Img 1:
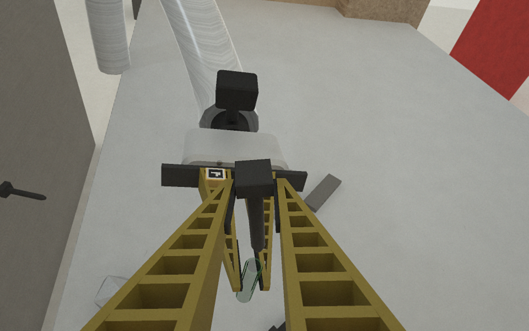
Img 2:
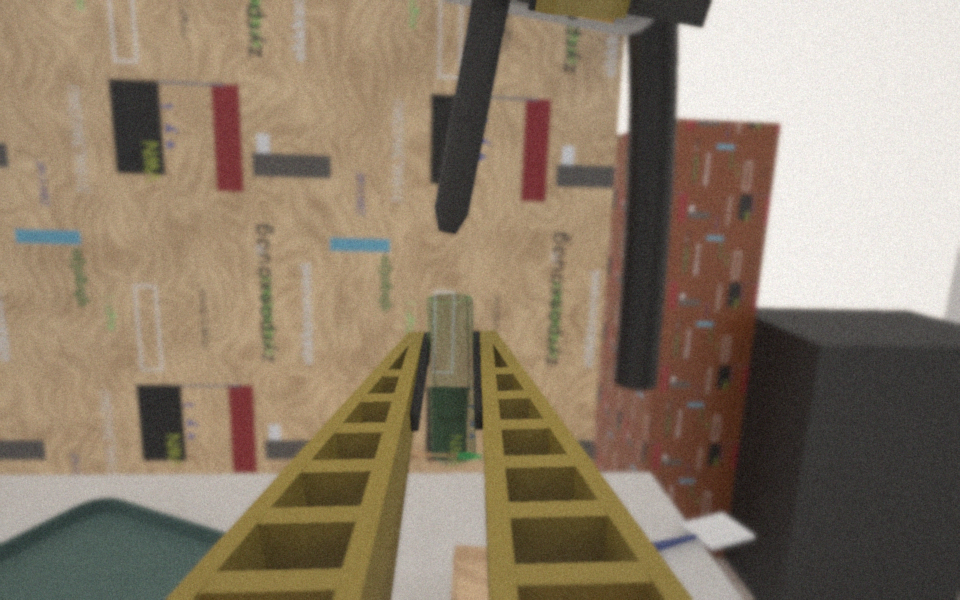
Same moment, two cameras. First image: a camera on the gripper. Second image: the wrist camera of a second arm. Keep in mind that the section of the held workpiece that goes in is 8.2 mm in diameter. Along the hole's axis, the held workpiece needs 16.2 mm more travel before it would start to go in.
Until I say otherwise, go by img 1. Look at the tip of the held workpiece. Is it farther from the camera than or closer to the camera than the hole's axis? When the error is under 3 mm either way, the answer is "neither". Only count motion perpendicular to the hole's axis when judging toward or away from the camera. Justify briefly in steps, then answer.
Img 1: tip at (258, 249), hole at (253, 265)
Img 2: tip at (447, 231), hole at (449, 297)
Let g be the gap along the axis, d the offset away from img 1's camera, and s the offset to the right in img 1
s ≈ -0.7 mm
In img 1 it looks 9.5 mm out along the axis: 0.5 g + 0.86 d = 9.5
In img 2 it looks 15.5 mm out along the axis: 0.98 g - 0.17 d + 0.08 s = 15.5
Solving: g = 16.2 mm, d = 1.7 mm
Answer: neither
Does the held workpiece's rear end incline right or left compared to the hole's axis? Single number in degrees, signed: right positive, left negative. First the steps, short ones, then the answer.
Tip at (258, 249)
50 mm back along its center line: (254, 190)
If it were straight, that would be at (277, 193)
The difference has a component of 22.5 px left
At about 2.1 px/mm, that's 22.5 / 2.1 = 10.7 mm
Its rear end leans asin(10.7 / 50) = 12° that way, so its tip points right
Answer: -12
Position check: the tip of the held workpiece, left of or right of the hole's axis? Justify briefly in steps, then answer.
Tip at (258, 249), hole at (253, 265)
Gap along the axis ≈ 16.2 mm
Pushed straight in, it lands at (253, 263)
Its miss has a component of 1.2 px left
Scale that way ≈ 1.63 px/mm
Offset = 1.2 / 1.63 = 0.7 mm
Answer: Left
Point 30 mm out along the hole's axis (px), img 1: (263, 238)
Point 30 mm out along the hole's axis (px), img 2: (445, 171)
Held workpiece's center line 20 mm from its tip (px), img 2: (463, 145)
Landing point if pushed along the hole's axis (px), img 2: (449, 298)
